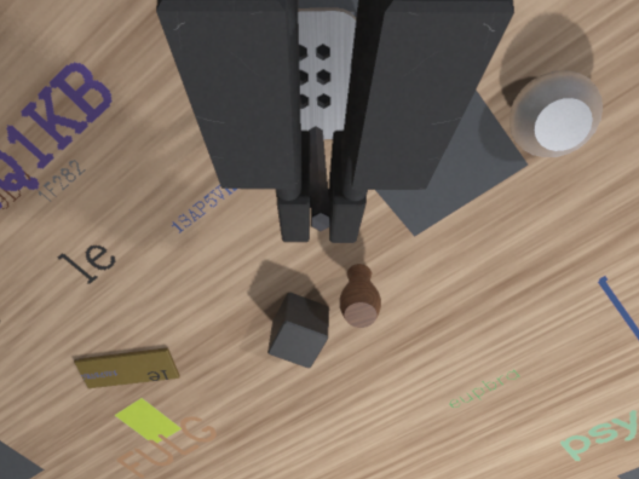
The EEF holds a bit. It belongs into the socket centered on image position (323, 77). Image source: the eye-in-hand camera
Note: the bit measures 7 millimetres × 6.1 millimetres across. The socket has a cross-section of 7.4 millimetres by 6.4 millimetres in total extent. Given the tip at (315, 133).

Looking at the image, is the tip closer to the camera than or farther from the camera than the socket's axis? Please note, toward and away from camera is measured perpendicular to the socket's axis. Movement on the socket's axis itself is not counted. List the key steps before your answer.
Tip at (315, 133), socket at (323, 77)
Gap along the axis ≈ 25.7 mm
Pushed straight in, it lands at (317, 112)
Its miss has a component of 35.3 px farther from the camera
Scale that way ≈ 2.2 px/mm
Offset = 35.3 / 2.2 = 16.0 mm
So: farther
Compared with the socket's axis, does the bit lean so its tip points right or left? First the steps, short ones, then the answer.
Tip at (315, 133)
50 mm back along its center line: (318, 182)
If it were straight, that would be at (309, 188)
The difference has a component of 8.1 px right
At about 2.88 px/mm, that's 8.1 / 2.88 = 2.8 mm
Its tail end leans asin(2.8 / 50) = 3° that way, so its tip points left
So: left
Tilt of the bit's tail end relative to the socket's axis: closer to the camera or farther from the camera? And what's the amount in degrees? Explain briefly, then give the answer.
Tip at (315, 133)
50 mm back along its center line: (318, 182)
If it were straight, that would be at (309, 188)
The difference has a component of 6.6 px closer to the camera
At about 2.59 px/mm, that's 6.6 / 2.59 = 2.5 mm
Its tail end leans asin(2.5 / 50) = 3° that way, so its tip points farther from the camera
So: 3° closer
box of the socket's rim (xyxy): [316, 69, 330, 85]
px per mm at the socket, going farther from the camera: 2.3
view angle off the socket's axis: 17°
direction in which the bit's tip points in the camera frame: [-0.01, -0.50, 0.87]
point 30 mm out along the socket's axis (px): (321, 100)
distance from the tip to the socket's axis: 16.1 mm
